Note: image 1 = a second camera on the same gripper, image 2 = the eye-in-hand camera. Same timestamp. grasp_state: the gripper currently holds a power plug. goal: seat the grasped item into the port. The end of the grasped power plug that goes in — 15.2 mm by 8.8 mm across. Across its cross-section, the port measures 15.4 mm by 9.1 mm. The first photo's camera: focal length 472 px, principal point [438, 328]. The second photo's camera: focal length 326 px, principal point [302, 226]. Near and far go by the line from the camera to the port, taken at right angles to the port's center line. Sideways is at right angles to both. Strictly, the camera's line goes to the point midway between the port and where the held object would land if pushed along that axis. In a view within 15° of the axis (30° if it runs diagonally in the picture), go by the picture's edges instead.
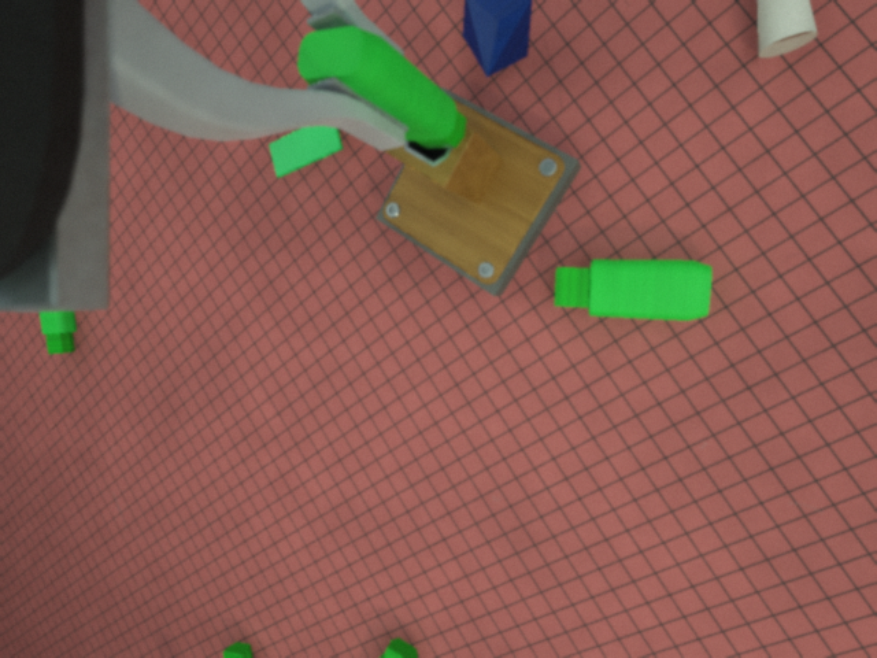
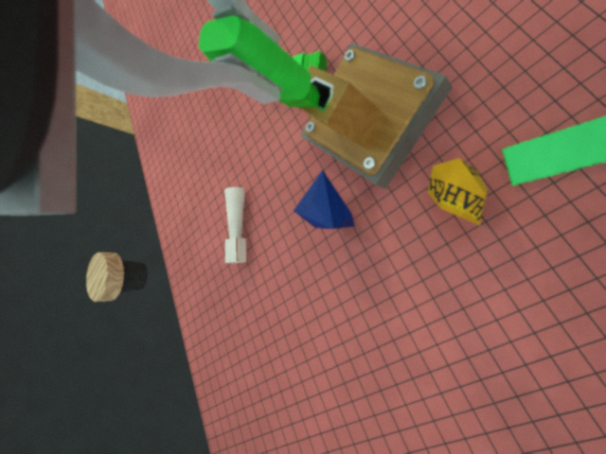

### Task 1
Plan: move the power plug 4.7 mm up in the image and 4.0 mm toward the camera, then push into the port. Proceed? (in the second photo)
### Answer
Not yet. Swing the power plug's tail end 7.2 deg away from the camera, pivoting on its tip. Turn it 24.1 deg clockwise, as seen from its tail end. Then make that move, and slide it straight in.
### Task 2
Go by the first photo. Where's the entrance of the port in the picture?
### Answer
[427, 141]
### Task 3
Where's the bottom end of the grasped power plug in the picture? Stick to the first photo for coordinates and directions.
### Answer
[443, 133]
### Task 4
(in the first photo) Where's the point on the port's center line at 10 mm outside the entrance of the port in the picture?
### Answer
[414, 132]
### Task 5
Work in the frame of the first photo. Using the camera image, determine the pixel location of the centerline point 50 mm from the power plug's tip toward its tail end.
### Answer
[339, 60]
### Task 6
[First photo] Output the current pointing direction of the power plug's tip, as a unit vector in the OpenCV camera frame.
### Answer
[0.47, -0.04, 0.88]
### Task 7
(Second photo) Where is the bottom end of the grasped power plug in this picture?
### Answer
[305, 97]
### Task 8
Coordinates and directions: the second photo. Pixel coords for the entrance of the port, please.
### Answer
[317, 93]
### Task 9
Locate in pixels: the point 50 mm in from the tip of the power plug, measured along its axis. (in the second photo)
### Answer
[225, 39]
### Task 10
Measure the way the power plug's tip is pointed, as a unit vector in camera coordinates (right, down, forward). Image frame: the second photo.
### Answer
[0.52, 0.04, 0.85]
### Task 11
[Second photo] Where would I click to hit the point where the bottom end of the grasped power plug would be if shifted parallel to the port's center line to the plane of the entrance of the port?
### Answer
[306, 98]
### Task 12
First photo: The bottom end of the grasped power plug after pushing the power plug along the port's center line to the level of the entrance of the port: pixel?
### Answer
[444, 135]
